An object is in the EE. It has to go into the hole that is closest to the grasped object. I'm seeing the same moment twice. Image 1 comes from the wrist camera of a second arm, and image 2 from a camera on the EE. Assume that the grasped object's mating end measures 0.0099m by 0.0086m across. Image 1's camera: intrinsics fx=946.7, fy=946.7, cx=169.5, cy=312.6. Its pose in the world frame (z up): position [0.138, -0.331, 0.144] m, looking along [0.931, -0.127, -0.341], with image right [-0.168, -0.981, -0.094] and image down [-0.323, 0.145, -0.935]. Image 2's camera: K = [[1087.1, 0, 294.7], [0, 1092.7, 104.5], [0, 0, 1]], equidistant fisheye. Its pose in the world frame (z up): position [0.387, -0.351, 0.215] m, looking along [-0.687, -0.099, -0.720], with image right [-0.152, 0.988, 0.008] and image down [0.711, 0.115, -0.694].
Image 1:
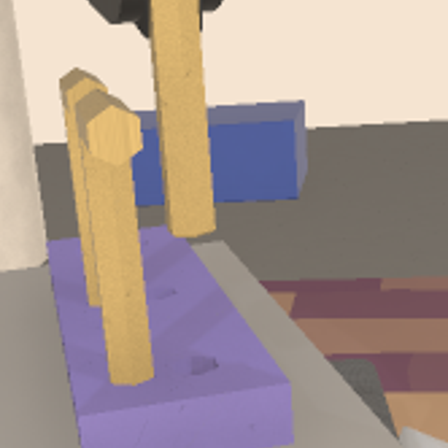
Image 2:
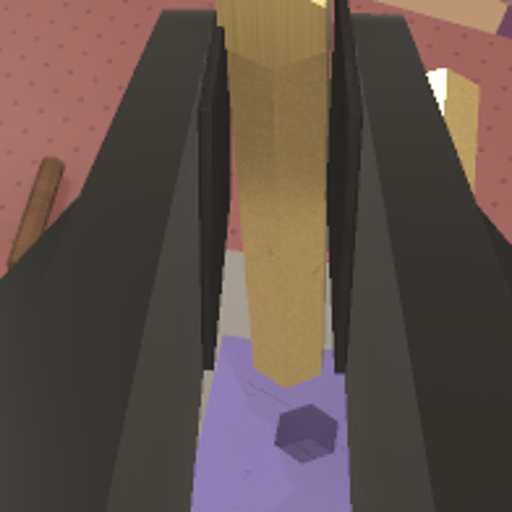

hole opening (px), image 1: (194, 365)
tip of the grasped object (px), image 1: (191, 232)
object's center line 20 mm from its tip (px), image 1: (182, 130)
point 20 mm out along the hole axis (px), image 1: (186, 271)
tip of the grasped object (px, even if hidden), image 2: (289, 356)
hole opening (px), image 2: (306, 433)
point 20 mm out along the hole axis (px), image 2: (309, 366)
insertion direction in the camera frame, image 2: [-0.01, 0.69, 0.72]
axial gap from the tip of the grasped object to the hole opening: 27.0 mm
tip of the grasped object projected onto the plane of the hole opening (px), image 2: (289, 448)
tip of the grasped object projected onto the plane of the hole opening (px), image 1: (202, 358)
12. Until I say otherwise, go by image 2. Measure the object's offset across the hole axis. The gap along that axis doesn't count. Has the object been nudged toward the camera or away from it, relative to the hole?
Toward it
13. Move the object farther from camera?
Yes
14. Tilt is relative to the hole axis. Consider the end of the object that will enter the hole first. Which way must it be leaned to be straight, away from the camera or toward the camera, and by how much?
Toward the camera, 3°
